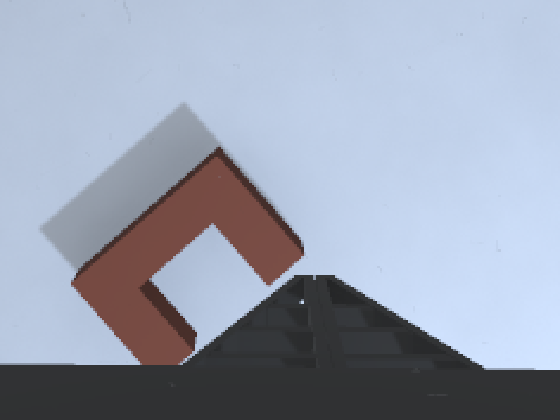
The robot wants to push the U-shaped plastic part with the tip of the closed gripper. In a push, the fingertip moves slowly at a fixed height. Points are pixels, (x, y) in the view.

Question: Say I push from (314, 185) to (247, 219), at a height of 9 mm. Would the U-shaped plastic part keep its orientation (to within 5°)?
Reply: Yes.
